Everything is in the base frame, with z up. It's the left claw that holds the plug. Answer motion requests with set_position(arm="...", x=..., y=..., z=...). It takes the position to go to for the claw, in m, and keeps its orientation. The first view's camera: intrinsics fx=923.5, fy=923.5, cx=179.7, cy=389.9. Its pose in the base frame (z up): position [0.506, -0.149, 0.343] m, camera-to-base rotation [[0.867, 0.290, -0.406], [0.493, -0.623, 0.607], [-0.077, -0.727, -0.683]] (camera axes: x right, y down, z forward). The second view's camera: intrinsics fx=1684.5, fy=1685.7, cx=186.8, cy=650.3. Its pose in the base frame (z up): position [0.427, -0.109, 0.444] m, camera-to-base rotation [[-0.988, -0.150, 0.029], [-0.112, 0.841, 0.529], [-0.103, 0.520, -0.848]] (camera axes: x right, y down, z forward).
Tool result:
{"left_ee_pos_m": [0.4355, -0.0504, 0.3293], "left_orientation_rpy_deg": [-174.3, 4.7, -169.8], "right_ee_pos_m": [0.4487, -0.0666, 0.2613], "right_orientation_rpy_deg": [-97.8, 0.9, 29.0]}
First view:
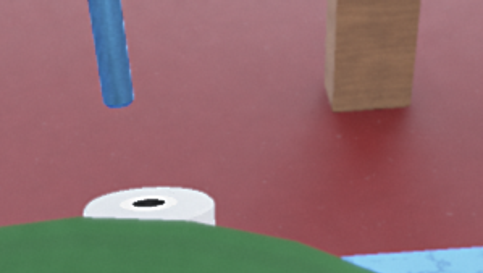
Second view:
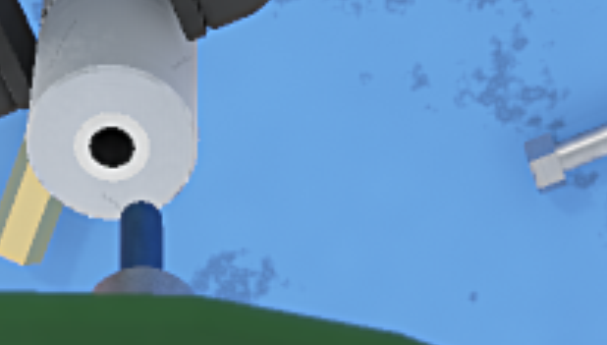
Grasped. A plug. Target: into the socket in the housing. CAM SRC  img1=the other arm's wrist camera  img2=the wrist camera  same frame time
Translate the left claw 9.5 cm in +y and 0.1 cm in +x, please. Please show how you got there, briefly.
Now at [0.4355, -0.0504, 0.3293]
Move by [0.0010, 0.0950, 0.0000]
x: 0.4355 + 0.0010 = 0.4365
y: -0.0504 + 0.0950 = 0.0446
z: 0.3293 + 0.0000 = 0.3293
Answer: set_position(arm="left", x=0.4365, y=0.0446, z=0.3293)
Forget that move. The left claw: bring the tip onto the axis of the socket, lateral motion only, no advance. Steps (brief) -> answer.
Now at [0.4355, -0.0504, 0.3293]
Move by [0.0031, 0.0004, 0.0003]
x: 0.4355 + 0.0031 = 0.4386
y: -0.0504 + 0.0004 = -0.0500
z: 0.3293 + 0.0003 = 0.3296
Answer: set_position(arm="left", x=0.4386, y=-0.0500, z=0.3296)
